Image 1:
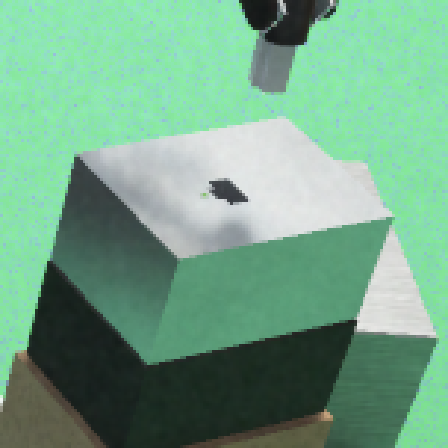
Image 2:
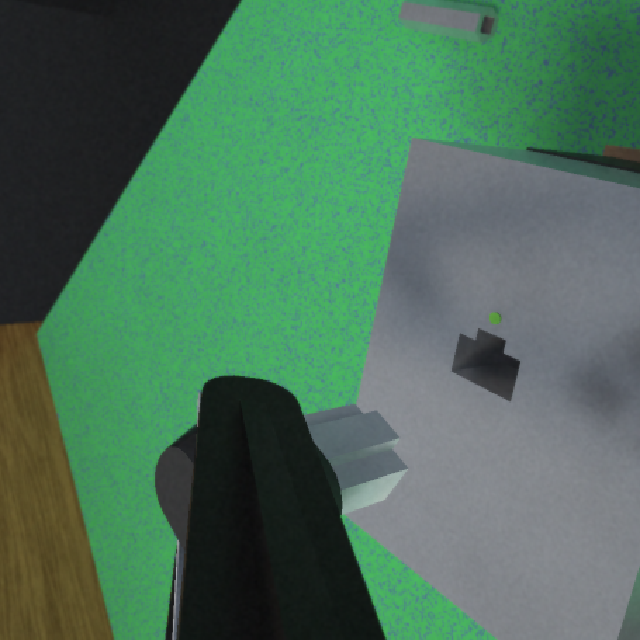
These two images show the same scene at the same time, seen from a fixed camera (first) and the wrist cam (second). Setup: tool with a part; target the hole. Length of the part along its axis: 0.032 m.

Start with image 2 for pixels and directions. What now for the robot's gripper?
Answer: Tilt the part's back end 3° farther from the camera, pivoting on its tip. Twist it 22° counterclockwise, as seen from its back end. Shift the part 8.8 mm up in the image. Then push it straight in.
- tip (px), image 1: (268, 84)
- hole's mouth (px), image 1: (228, 191)
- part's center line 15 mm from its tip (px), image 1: (281, 32)
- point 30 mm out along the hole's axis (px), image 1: (257, 95)
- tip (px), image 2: (370, 450)
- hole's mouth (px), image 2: (484, 366)
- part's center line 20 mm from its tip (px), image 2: (265, 480)
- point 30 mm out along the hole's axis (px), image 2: (355, 387)
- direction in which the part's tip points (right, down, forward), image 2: [0.77, 0.00, 0.63]
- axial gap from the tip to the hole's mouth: 29.8 mm
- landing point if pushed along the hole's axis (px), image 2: (499, 420)
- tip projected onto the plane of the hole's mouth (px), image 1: (239, 178)
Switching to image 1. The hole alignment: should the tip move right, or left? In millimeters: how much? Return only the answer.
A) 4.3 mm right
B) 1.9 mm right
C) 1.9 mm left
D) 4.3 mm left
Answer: C
